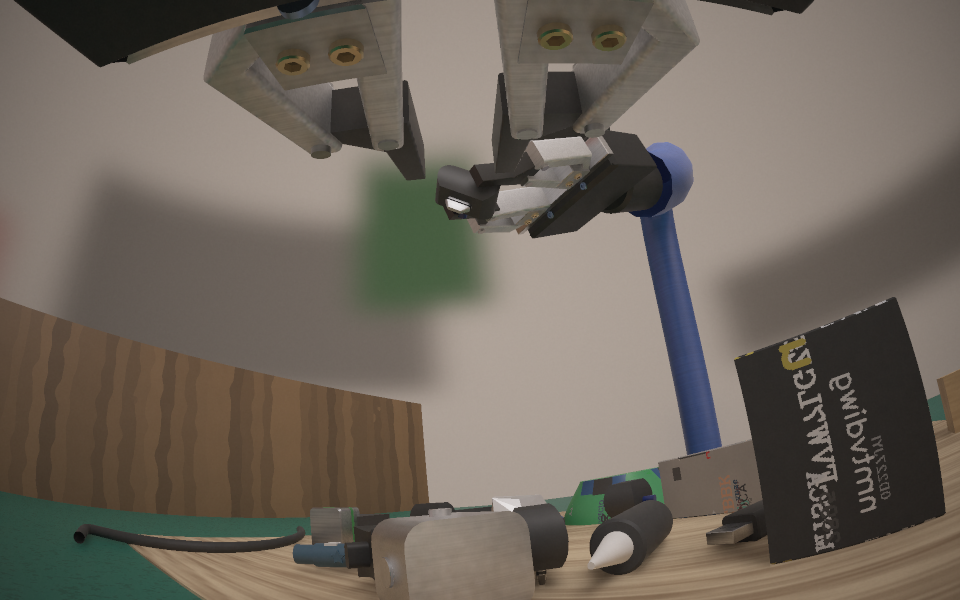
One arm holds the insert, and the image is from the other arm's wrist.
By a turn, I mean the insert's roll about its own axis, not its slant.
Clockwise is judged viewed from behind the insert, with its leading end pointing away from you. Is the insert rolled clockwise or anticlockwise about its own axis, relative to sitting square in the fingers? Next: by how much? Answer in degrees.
clockwise, 24°
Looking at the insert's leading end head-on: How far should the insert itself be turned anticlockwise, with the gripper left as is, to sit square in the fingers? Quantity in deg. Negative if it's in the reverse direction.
-24
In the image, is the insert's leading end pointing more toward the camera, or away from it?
toward
